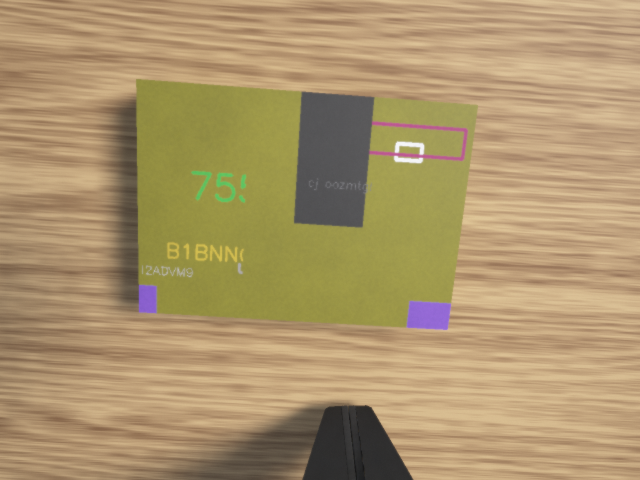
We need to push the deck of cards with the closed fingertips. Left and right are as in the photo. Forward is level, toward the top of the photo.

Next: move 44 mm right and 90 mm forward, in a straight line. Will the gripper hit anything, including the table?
Yes
